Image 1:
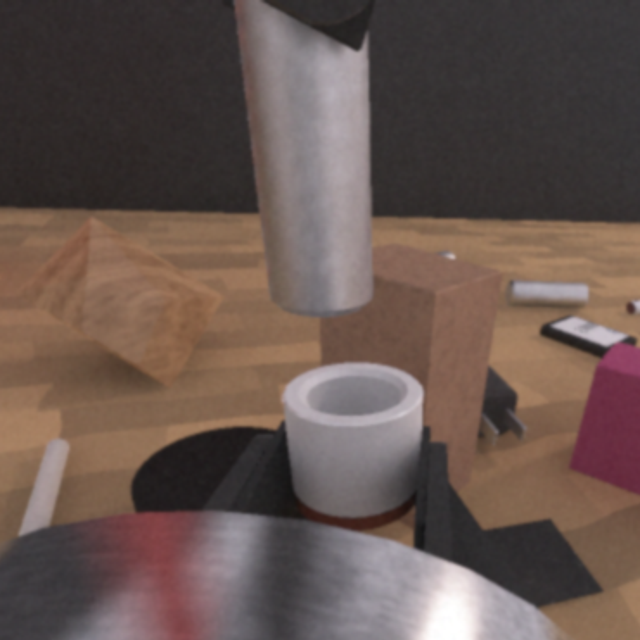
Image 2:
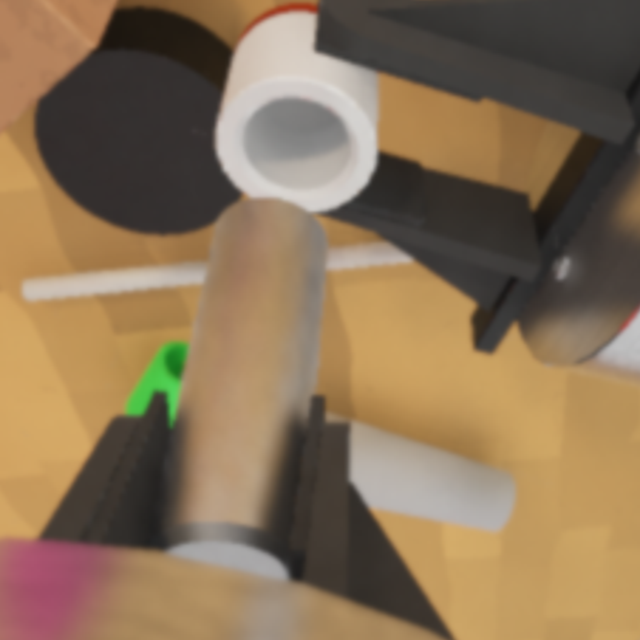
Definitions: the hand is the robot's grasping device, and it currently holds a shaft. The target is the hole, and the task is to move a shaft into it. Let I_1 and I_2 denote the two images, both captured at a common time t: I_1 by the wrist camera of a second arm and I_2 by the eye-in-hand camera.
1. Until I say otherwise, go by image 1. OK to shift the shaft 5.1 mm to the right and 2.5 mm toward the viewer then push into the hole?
Yes. It's already straight, so go ahead.
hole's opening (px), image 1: [354, 389]
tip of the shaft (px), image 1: [322, 304]
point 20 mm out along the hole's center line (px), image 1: [350, 294]
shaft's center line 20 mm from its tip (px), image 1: [315, 190]
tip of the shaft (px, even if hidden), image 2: [272, 235]
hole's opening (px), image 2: [296, 150]
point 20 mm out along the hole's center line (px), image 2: [286, 223]
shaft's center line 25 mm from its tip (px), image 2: [255, 345]
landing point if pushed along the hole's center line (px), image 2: [281, 173]
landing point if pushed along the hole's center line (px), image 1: [328, 385]
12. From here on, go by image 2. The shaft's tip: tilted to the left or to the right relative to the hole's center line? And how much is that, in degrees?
0°
